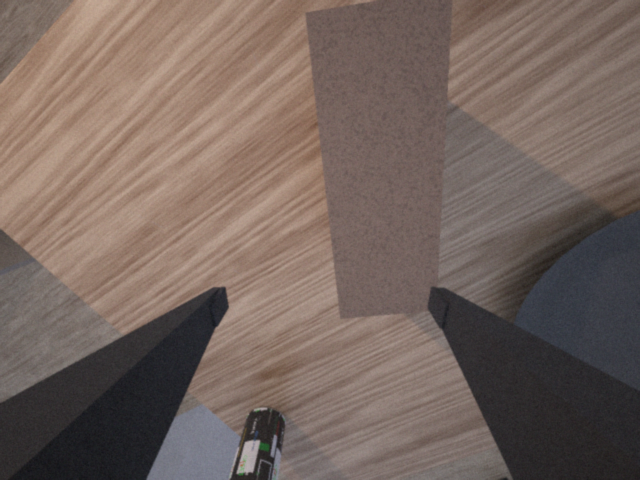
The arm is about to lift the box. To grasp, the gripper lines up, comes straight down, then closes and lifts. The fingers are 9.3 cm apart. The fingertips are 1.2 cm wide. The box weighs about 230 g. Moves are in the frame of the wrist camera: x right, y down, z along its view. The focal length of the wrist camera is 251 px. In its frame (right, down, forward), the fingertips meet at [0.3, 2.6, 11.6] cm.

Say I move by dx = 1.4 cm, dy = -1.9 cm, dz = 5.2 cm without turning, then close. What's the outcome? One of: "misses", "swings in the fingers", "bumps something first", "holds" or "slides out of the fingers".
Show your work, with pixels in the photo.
Open fingertips: [277, 251] and [416, 250]
Their height above the table: 7.4 cm
Way in: a finger hits the box at [432, 259].
Answer: bumps something first

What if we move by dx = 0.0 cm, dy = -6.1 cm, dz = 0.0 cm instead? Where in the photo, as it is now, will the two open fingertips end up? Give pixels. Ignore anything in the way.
[227, 165] and [428, 163]

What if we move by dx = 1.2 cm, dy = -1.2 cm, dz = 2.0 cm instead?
[263, 266] and [435, 266]
